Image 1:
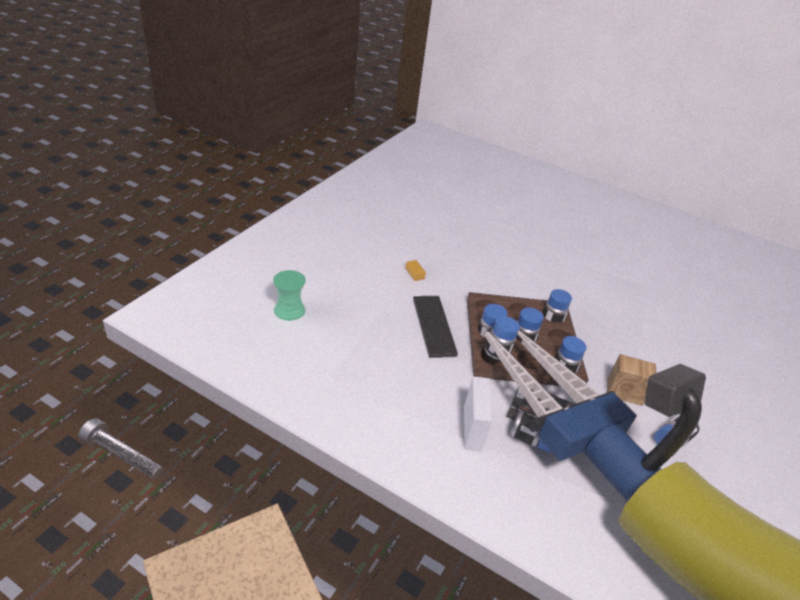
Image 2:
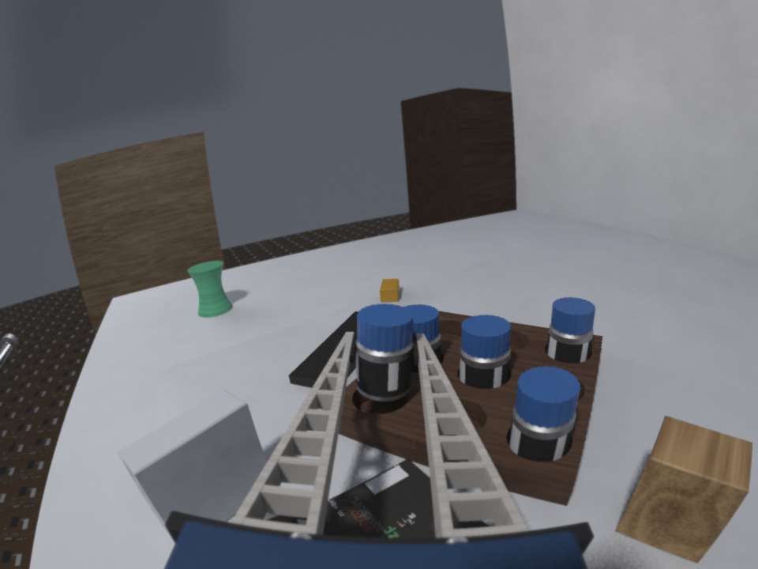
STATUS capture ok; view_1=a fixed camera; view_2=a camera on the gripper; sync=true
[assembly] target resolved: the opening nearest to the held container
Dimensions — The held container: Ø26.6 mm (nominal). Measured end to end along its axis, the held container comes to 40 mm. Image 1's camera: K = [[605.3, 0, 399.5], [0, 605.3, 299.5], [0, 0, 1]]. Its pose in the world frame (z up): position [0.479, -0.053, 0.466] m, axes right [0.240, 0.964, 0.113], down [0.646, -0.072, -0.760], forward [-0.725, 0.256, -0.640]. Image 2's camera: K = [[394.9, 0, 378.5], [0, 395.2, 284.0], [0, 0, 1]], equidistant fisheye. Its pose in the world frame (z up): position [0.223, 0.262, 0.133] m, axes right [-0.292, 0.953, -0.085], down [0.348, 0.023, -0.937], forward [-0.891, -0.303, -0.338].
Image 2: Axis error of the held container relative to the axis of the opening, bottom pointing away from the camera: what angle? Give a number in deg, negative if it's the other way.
0.3
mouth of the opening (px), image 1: (493, 355)
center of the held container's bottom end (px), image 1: (496, 352)
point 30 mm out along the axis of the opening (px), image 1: (499, 335)
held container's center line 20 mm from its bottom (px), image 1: (502, 338)
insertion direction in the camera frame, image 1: [-0.11, 0.76, 0.64]
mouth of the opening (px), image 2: (380, 396)
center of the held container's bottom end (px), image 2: (383, 388)
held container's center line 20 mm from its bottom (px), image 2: (384, 353)
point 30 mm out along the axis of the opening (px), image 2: (375, 344)
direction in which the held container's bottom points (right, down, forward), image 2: [-0.02, 0.94, 0.34]
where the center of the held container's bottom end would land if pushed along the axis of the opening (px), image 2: (384, 396)
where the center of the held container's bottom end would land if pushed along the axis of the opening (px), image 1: (495, 355)

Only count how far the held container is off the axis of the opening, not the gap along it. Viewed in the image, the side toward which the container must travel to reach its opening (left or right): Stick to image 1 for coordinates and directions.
Left

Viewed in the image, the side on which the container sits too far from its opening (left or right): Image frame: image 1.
Right
